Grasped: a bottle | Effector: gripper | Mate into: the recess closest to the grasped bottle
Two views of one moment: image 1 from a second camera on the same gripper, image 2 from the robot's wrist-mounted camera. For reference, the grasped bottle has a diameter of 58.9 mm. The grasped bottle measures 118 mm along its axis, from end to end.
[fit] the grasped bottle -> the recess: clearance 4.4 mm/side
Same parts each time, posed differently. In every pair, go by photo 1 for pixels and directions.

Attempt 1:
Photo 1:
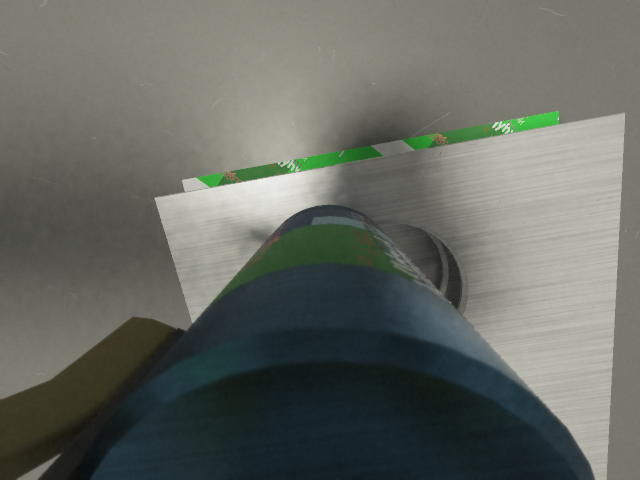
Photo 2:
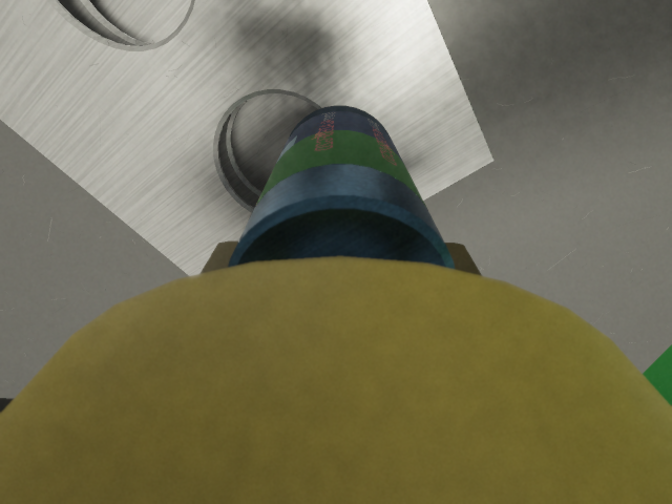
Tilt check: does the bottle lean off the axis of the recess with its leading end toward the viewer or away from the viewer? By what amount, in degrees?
1° away
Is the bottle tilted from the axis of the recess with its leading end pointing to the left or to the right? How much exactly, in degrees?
0°
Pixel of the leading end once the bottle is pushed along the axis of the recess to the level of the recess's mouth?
(328, 269)
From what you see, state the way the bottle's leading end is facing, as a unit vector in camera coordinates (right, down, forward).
[0.02, -0.22, 0.98]

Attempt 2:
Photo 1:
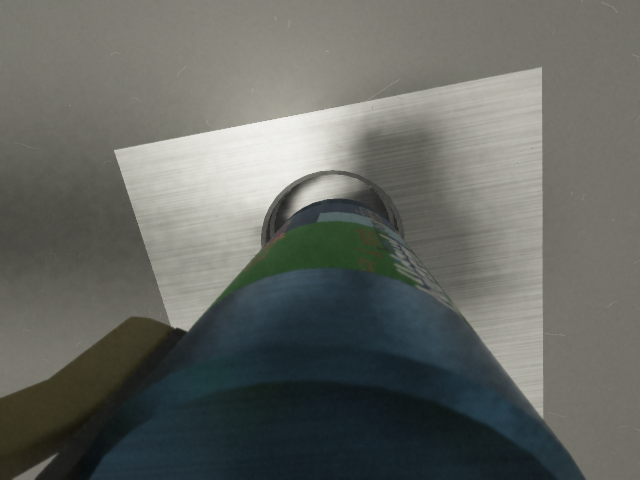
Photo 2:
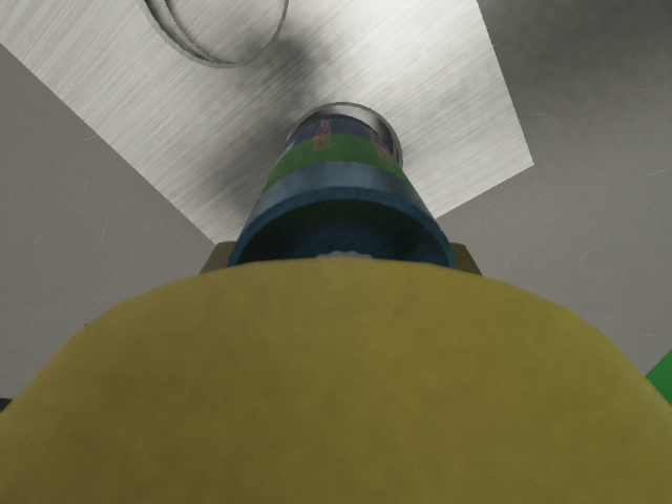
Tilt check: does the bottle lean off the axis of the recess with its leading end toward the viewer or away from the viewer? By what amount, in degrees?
1° toward
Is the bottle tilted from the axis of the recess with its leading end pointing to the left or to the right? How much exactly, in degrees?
2° right
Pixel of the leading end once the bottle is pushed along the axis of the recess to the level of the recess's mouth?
(336, 252)
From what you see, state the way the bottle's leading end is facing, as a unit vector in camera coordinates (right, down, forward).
[0.06, -0.26, 0.96]
